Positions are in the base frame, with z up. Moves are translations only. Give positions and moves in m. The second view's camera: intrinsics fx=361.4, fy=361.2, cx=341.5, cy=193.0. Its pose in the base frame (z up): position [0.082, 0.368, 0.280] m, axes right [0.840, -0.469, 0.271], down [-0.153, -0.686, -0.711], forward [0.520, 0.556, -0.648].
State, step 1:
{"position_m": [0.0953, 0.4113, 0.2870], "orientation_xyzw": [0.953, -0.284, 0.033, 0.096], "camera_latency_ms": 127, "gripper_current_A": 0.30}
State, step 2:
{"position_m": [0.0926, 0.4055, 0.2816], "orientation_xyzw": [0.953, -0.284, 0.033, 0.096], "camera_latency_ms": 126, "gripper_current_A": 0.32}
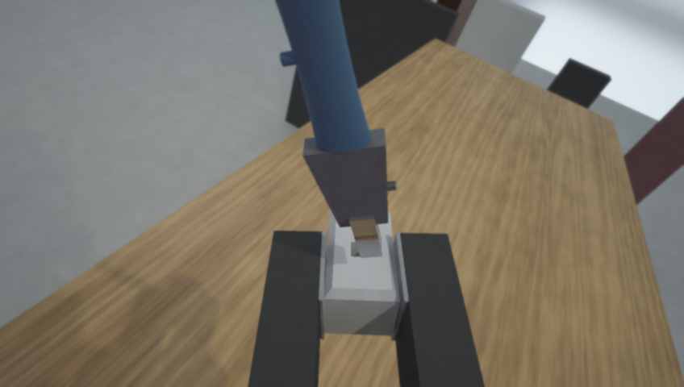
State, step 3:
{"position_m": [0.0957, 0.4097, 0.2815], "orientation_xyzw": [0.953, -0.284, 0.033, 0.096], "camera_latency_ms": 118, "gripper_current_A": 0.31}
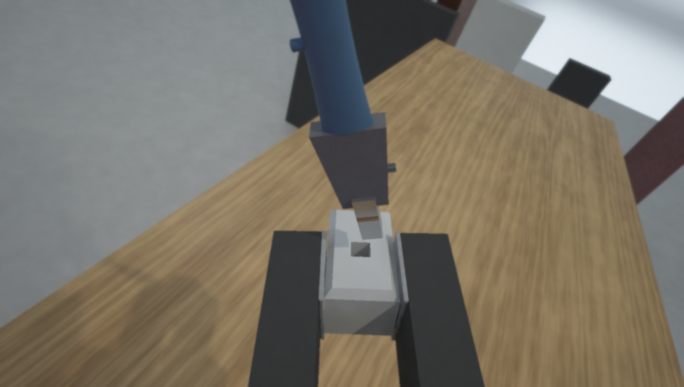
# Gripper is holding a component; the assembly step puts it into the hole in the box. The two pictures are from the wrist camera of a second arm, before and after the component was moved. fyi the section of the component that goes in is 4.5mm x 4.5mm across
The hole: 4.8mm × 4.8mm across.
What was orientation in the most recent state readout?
[0.953, -0.284, 0.033, 0.096]
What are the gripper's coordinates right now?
[0.0957, 0.4097, 0.2815]
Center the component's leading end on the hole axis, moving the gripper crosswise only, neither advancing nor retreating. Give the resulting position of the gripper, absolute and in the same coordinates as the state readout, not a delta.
[0.0954, 0.4129, 0.2809]
